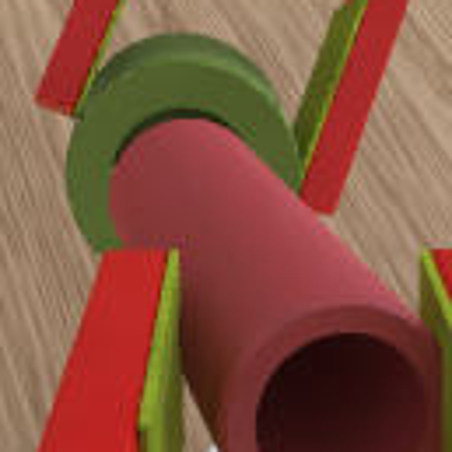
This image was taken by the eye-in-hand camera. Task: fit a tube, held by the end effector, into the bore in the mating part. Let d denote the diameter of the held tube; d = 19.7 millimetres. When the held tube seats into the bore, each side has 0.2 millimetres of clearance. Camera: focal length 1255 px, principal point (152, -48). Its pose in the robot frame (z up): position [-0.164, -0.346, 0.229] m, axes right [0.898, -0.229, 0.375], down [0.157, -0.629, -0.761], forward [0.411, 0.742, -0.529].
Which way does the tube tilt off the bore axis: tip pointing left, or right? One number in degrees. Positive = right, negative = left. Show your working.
Tip at (185, 194)
50 mm back along its center line: (298, 357)
If it were straight, that would be at (196, 364)
The difference has a component of 103.2 px right
At about 11.45 px/mm, that's 103.2 / 11.45 = 9.0 mm
Its back end leans asin(9.0 / 50) = 10° that way, so its tip points left
So: -10

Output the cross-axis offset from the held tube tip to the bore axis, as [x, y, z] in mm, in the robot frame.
[0.7, -2.0, -2.9]

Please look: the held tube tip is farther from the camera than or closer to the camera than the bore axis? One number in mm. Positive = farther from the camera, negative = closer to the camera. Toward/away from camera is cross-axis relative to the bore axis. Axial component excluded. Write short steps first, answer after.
Tip at (185, 194), bore at (182, 176)
Gap along the axis ≈ 20.8 mm
Pushed straight in, it lands at (182, 151)
Its miss has a component of 24.4 px closer to the camera
Scale that way ≈ 6.82 px/mm
Offset = 24.4 / 6.82 = 3.6 mm
So: -3.6

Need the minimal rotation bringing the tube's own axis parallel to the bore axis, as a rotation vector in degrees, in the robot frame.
[2, -6, -8]
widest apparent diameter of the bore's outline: 140 px
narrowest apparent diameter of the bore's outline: 136 px
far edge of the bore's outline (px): (186, 244)
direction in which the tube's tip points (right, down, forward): [-0.17, -0.10, 0.98]
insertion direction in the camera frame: [0.01, -0.10, 0.99]
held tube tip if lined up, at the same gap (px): (185, 222)
